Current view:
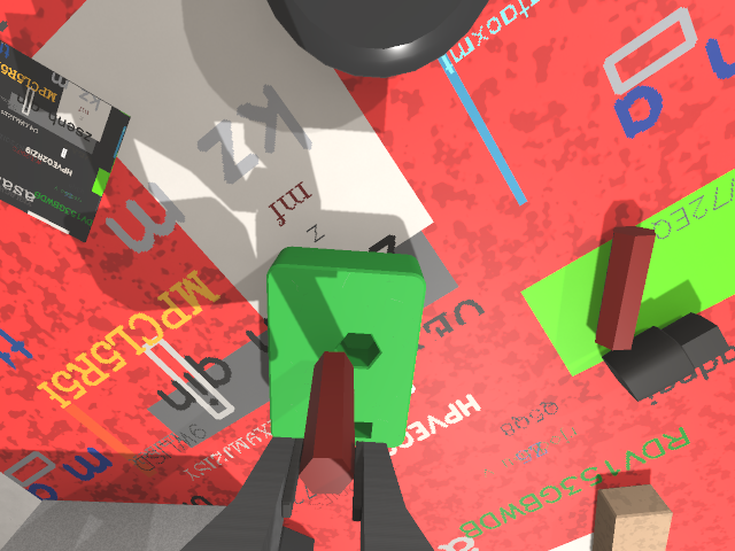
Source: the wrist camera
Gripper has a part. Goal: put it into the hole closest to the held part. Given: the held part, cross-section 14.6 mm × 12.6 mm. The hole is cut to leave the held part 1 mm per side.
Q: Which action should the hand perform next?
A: Swing the part's rear end 2° to the left, pivoting on its tip. Move the part 8.5 mm to the right and 3.5 mm nearer to the camera. Then push it straight in.
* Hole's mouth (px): (358, 351)
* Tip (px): (333, 366)
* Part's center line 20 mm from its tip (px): (331, 403)
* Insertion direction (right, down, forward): [0.01, -0.38, 0.92]
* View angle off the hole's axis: 33°
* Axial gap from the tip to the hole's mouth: 6.1 mm
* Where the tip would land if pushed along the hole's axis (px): (335, 356)
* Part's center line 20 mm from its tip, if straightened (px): (328, 402)
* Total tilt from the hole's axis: 2°
